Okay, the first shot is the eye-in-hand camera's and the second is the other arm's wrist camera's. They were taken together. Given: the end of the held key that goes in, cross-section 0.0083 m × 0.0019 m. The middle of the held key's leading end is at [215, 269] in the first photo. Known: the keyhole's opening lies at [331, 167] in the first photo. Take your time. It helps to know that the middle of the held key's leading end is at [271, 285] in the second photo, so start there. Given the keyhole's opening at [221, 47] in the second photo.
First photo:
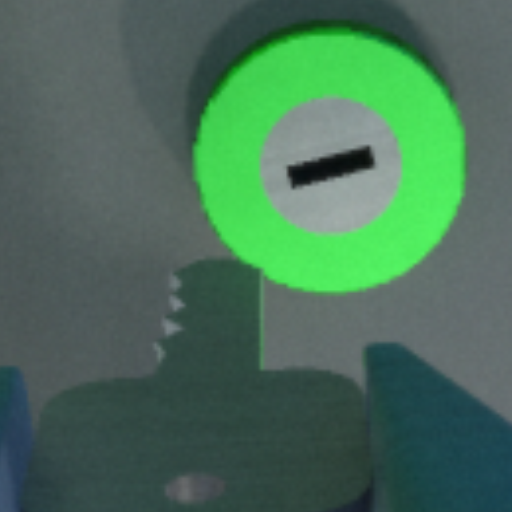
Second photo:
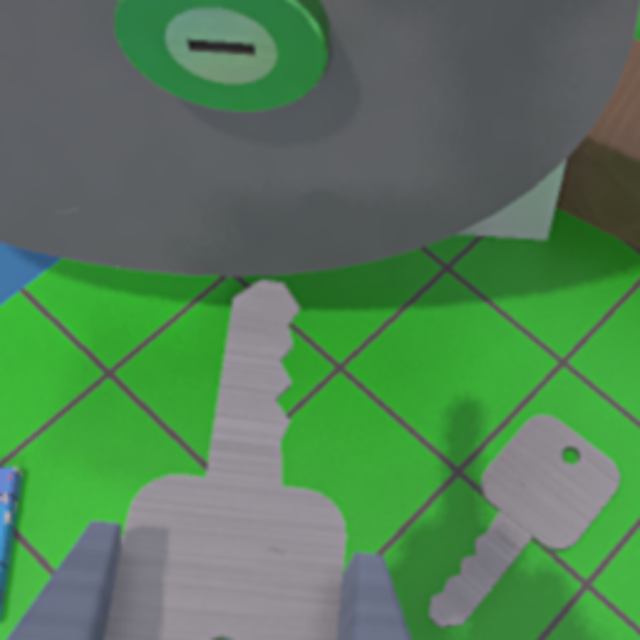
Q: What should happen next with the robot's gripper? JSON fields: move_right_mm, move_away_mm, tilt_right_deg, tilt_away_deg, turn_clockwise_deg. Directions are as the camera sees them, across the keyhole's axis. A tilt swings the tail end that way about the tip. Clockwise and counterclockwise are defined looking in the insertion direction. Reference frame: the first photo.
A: {"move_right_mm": 10.7, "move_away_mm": 1.6, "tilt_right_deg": 0, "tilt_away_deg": 0, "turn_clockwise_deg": -12}
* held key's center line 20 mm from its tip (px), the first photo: [208, 363]
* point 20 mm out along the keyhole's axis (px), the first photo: [336, 235]
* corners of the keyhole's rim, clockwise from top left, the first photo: [285, 166], [370, 144], [376, 167], [291, 188]
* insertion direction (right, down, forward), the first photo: [-0.02, -0.48, 0.88]
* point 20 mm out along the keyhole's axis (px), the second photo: [198, 173]
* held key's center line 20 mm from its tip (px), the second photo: [250, 441]
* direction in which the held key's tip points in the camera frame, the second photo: [0.04, -0.88, 0.47]
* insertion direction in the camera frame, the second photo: [0.04, -0.88, 0.47]
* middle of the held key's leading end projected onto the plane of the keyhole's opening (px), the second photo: [300, 73]
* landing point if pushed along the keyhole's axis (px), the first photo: [223, 152]
